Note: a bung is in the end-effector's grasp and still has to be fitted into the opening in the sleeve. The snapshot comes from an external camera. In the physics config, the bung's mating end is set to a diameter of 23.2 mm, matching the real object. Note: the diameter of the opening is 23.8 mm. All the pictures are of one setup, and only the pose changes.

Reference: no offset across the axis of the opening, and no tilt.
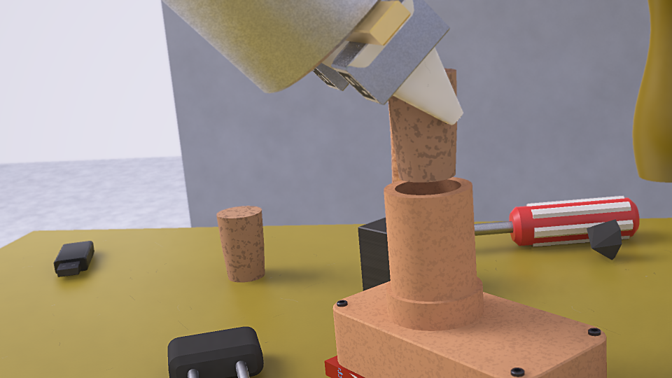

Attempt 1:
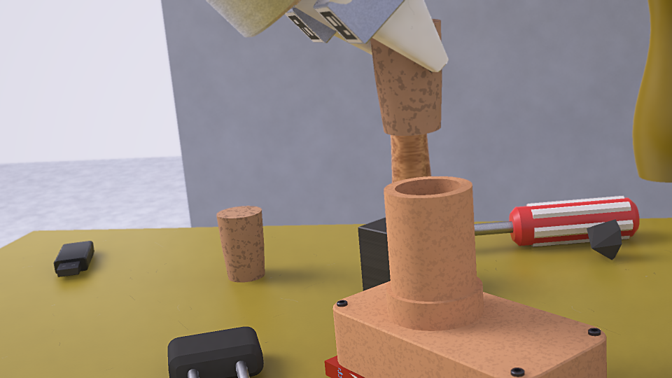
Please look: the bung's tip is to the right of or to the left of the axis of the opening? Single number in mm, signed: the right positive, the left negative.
-4.2

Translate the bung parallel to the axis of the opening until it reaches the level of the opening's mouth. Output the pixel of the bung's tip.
(416, 187)

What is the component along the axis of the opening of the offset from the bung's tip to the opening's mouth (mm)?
21.4 mm

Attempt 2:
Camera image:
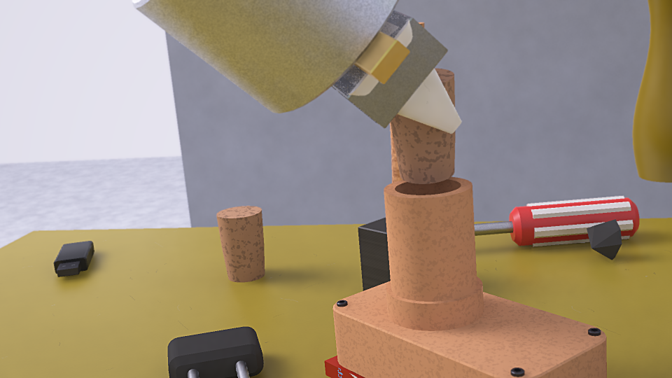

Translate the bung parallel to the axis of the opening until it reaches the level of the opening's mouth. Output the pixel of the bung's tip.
(427, 179)

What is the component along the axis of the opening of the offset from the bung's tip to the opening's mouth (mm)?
2.4 mm

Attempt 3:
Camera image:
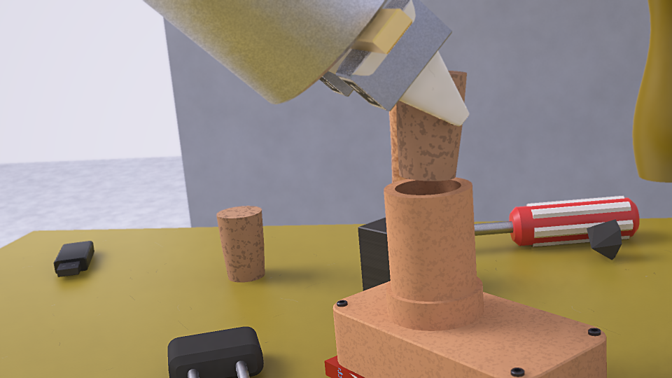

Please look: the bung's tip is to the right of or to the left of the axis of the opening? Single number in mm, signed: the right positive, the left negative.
0.0

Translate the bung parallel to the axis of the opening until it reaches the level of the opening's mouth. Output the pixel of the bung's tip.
(427, 186)

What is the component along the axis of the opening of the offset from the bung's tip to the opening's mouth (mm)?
4.2 mm

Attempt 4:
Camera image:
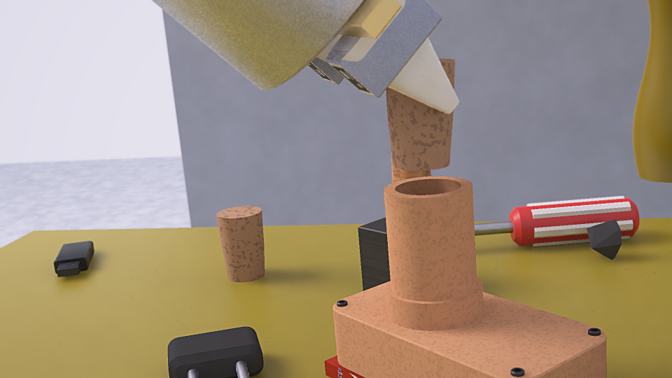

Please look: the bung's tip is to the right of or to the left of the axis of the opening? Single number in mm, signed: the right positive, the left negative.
-1.9

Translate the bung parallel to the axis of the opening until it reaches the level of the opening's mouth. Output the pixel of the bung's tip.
(422, 186)

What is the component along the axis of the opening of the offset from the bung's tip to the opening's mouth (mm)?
8.1 mm

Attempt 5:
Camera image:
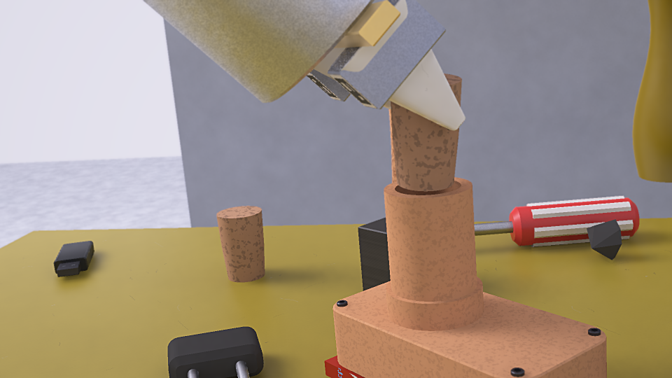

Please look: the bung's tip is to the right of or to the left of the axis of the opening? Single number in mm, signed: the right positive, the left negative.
-0.8

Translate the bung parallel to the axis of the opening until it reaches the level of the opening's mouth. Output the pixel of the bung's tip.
(425, 188)

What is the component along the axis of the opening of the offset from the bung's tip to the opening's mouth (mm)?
2.5 mm

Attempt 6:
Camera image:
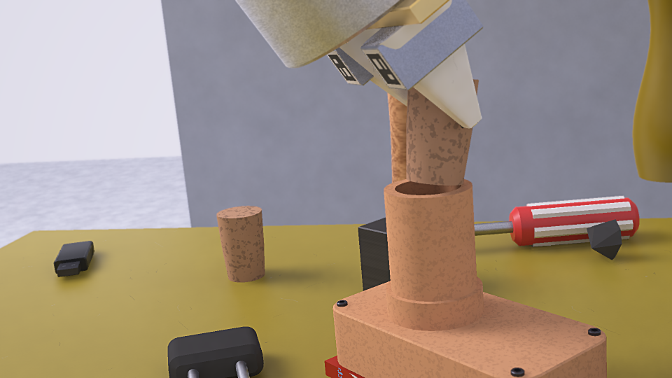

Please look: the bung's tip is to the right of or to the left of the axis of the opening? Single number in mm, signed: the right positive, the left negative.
2.5

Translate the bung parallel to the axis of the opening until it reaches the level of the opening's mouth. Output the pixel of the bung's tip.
(434, 187)

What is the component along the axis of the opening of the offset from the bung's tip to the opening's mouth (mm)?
2.3 mm
